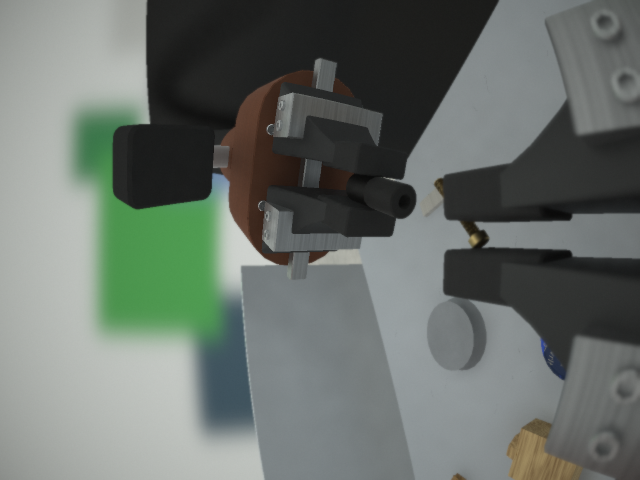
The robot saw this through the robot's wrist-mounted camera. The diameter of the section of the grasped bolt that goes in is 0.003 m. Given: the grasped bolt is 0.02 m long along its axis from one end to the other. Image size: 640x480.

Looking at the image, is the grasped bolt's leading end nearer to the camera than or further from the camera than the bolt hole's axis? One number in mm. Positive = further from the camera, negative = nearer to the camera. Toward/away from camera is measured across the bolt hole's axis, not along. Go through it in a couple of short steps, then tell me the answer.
Tip at (438, 181), bolt hole at (404, 202)
Gap along the axis ≈ 12.1 mm
Pushed straight in, it lands at (406, 173)
Its miss has a component of 5.5 px nearer to the camera
Scale that way ≈ 2.55 px/mm
Offset = 5.5 / 2.55 = 2.2 mm
Answer: -2.2

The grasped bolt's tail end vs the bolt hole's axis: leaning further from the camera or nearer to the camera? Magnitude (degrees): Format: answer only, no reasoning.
6° further

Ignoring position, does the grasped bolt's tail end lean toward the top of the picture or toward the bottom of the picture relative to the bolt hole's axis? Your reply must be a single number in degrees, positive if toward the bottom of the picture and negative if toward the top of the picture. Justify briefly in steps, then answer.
Tip at (438, 181)
10 mm back along its center line: (459, 211)
If it were straight, that would be at (469, 189)
The difference has a component of 23.6 px toward the bottom of the picture
At about 4.32 px/mm, that's 23.6 / 4.32 = 5.5 mm
Its tail end leans asin(5.5 / 10) = 33° that way, so its tip points toward the top of the picture
Answer: +33
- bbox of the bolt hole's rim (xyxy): [398, 194, 410, 209]
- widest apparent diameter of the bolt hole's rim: 16 px
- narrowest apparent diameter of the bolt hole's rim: 11 px
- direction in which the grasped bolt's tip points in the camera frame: [-0.32, -0.79, 0.53]
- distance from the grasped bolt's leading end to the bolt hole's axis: 8.1 mm
